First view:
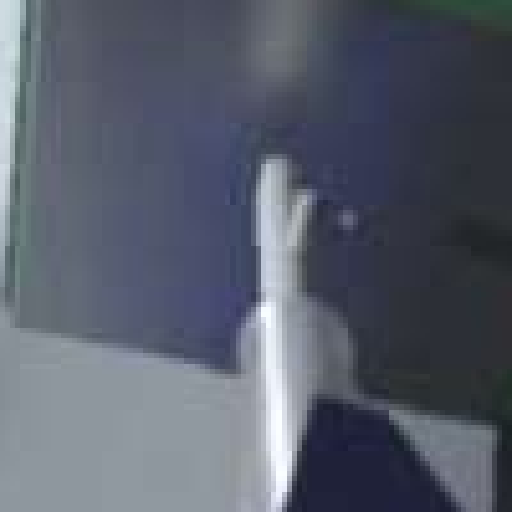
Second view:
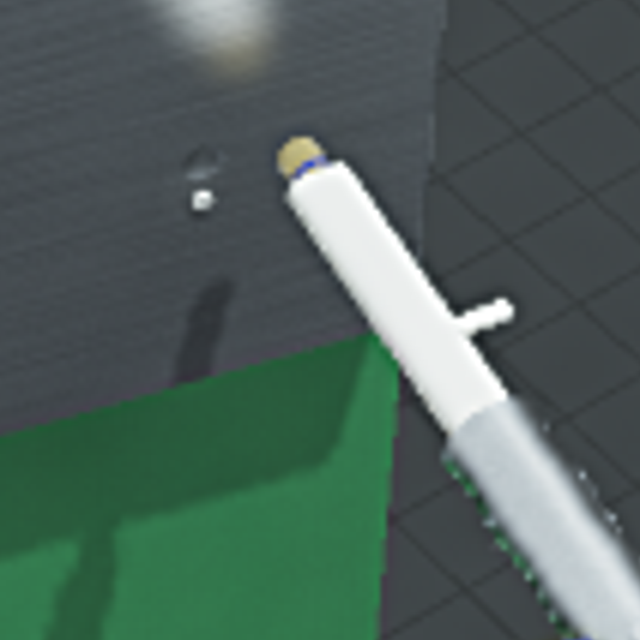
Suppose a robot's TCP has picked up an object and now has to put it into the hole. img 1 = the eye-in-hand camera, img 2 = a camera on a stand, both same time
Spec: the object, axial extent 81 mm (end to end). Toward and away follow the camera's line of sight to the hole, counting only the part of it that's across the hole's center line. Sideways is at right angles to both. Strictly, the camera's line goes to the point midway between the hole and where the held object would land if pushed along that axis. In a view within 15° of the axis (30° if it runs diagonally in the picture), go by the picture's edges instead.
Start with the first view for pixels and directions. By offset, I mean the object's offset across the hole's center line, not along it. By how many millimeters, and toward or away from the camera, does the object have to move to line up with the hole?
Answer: 7.6 mm away from the camera.
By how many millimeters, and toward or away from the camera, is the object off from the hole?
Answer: 7.6 mm toward the camera.
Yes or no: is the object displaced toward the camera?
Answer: Yes
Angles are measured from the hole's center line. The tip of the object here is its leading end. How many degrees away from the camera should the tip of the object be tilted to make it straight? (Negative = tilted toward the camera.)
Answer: -4.4°
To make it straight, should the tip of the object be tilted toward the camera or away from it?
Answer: The tip should be tilted 4.4° toward the camera.
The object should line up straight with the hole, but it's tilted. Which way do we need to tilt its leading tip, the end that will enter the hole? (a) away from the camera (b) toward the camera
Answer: b
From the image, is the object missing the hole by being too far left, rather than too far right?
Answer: Yes
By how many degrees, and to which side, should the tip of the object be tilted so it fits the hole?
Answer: 3.0° to the right
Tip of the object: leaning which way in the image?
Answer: Left
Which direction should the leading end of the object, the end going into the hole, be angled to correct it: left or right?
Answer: right
